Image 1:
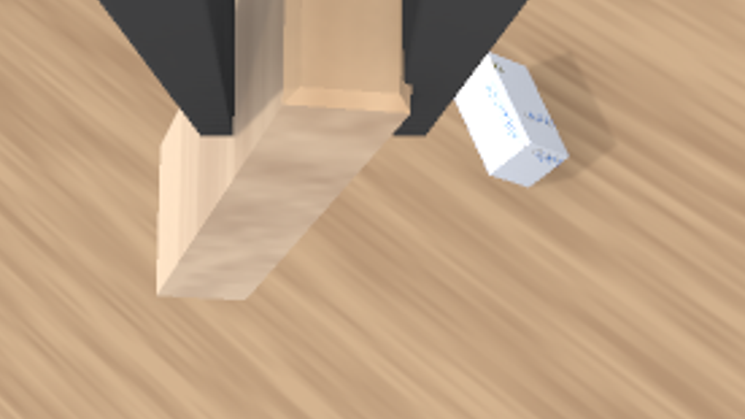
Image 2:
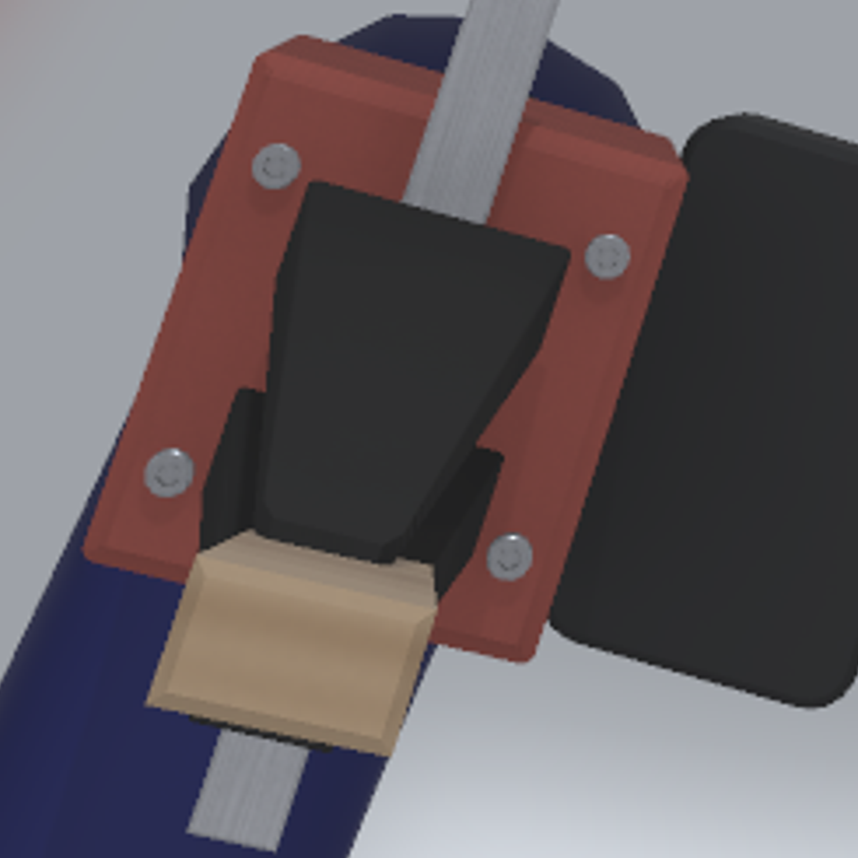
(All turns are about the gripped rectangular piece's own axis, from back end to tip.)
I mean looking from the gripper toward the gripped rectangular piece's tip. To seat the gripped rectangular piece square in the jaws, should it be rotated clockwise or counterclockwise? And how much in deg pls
counterclockwise, 1°
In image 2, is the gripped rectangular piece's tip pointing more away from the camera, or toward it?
toward
